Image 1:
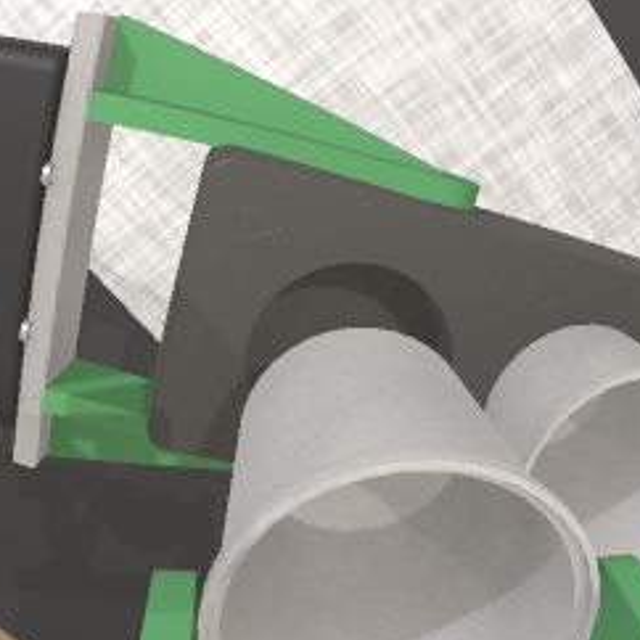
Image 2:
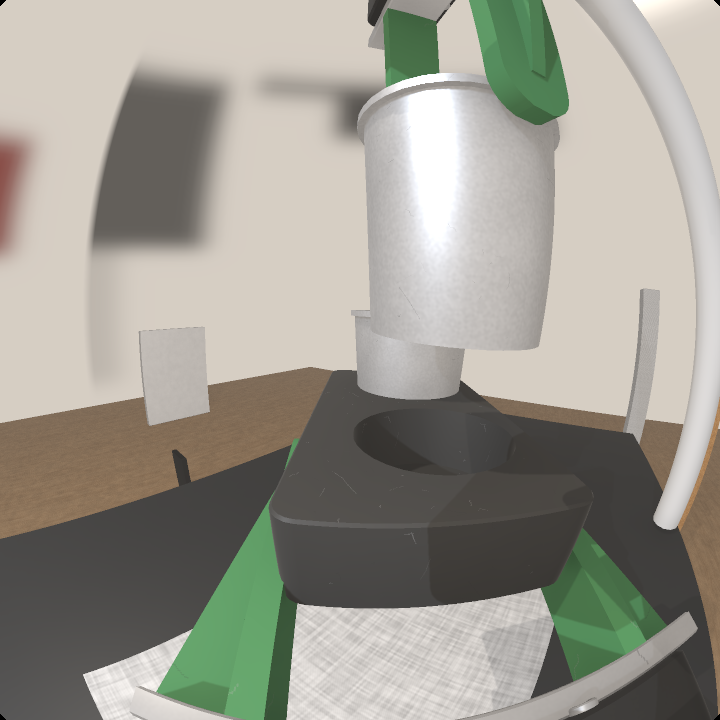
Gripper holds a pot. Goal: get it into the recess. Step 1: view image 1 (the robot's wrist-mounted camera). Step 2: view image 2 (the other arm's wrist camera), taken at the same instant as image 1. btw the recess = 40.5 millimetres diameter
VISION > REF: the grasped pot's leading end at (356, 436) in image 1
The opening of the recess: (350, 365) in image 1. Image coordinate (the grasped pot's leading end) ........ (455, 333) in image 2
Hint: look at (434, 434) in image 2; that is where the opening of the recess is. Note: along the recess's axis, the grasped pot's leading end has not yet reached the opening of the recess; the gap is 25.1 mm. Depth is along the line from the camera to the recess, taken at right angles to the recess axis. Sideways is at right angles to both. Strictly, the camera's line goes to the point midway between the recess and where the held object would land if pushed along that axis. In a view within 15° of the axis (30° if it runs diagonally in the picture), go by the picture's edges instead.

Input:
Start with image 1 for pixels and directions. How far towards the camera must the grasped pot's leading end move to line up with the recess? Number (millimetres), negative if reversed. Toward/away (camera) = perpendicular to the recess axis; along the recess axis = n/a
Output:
0
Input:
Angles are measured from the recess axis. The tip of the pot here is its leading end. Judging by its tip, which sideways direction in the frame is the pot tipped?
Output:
Right
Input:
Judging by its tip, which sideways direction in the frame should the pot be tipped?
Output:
Left
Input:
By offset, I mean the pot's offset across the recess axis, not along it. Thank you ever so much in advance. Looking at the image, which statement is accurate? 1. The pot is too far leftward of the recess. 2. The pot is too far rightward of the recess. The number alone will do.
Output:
1
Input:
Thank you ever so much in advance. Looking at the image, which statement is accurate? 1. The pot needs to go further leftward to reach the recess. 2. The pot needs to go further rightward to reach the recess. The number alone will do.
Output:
2
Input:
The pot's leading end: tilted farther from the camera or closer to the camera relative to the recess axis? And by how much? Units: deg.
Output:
farther, 2°
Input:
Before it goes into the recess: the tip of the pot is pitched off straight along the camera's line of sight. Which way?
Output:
Away from the lens
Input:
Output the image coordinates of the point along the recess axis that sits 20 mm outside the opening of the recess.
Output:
(370, 414)
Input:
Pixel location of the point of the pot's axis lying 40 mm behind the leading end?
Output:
(394, 593)
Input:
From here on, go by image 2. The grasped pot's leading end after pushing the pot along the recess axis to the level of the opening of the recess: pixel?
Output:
(445, 438)
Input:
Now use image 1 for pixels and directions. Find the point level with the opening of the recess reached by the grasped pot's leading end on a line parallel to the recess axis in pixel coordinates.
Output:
(333, 372)
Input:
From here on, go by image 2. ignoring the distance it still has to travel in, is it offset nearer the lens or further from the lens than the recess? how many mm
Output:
nearer the lens, 2 mm
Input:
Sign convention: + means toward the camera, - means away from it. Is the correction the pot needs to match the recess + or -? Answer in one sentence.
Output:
The correction is -.
